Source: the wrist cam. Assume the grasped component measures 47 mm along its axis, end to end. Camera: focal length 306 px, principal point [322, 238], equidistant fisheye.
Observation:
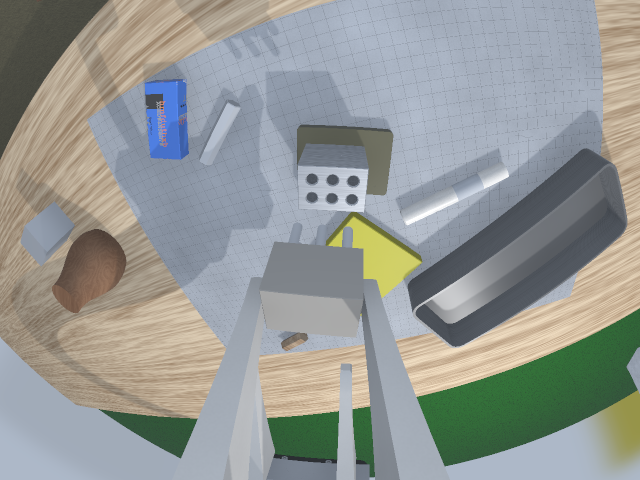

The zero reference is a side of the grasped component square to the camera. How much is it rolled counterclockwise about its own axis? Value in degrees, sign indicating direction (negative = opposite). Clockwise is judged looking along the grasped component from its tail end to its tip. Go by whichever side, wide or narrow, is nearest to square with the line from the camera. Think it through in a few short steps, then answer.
Across its tip, its midline runs from [294, 236] to [350, 240]
Square to the camera, that would run from [294, 233] to [350, 242]
So it's rolled about 5° counterclockwise
Final answer: +5
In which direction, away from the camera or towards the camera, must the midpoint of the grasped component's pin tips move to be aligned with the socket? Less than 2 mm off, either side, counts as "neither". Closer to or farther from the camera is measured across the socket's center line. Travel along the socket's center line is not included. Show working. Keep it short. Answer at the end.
Tip at [322, 238], socket at [332, 189]
Gap along the axis ≈ 40.4 mm
Pushed straight in, it lands at [326, 200]
Its miss has a component of 11.2 px away from the camera
Scale that way ≈ 1.51 px/mm
Offset = 11.2 / 1.51 = 7.4 mm
Final answer: towards
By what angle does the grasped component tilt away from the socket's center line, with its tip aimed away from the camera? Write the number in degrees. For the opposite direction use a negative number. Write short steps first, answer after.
If it were straight, the grasped component would be seen about 34° from end-on
It's seen about 40° from end-on
Its tail end leans 40 - 34 = 6° away from the camera, so its tip points towards the camera
Final answer: -6
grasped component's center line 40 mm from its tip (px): [312, 302]
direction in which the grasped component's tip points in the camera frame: [0.10, -0.63, 0.77]
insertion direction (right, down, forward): [0.07, -0.56, 0.82]
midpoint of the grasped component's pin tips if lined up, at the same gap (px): [328, 225]
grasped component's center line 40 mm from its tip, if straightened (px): [315, 296]
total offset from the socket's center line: 7.8 mm
